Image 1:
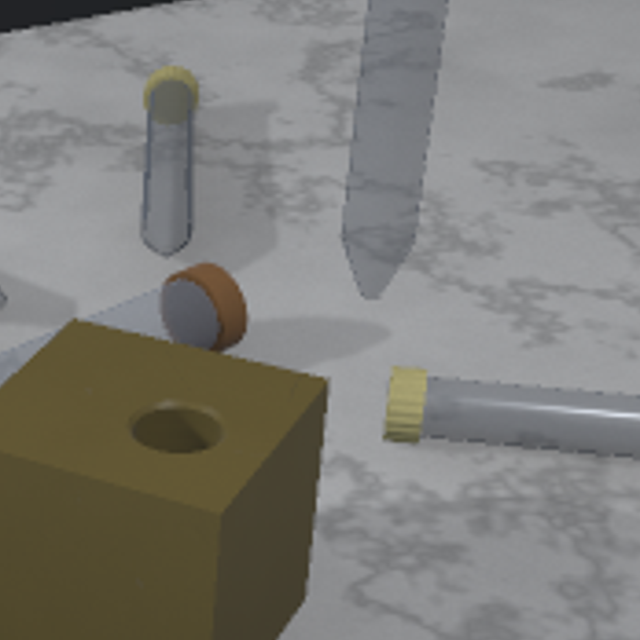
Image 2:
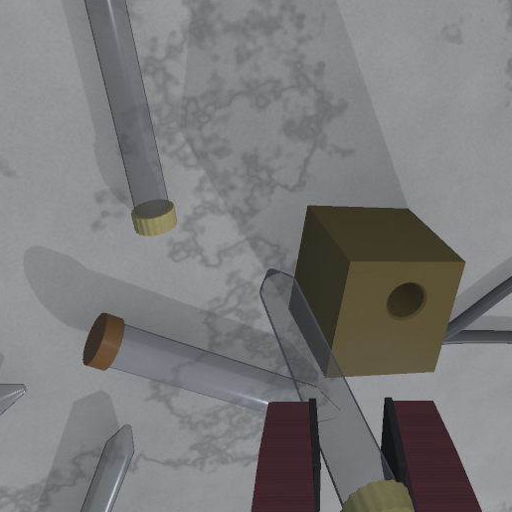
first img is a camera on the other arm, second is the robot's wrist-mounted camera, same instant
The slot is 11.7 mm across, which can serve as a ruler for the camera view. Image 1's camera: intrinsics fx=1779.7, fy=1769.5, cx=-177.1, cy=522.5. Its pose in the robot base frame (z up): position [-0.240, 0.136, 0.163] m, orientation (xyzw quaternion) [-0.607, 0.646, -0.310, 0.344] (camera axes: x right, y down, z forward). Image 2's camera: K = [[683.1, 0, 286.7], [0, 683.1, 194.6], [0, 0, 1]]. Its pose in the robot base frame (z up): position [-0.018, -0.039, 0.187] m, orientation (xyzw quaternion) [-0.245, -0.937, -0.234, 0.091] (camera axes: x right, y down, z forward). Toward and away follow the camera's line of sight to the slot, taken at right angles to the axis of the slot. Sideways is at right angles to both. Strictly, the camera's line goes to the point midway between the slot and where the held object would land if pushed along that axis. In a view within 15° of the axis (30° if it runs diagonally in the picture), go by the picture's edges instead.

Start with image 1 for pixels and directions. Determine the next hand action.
Swing the grasped vial's tail end 3 deg to the near side, pivoting on its leading end. Move the grasped vial 23.9 mm left and 36.9 mm to the near side. Then guide it straight in.
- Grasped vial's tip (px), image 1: (370, 296)
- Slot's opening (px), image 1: (177, 426)
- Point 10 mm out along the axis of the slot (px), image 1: (181, 360)
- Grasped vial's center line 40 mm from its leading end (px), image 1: (405, 20)
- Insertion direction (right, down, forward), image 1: [0.07, 0.82, 0.57]
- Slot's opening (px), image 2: (406, 301)
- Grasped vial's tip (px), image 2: (271, 272)
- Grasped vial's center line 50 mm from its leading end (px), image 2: (327, 400)
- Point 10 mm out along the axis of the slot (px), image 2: (422, 320)
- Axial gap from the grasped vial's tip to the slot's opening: 1.2 mm
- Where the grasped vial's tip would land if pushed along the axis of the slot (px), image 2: (270, 270)
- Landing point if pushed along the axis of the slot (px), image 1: (369, 304)
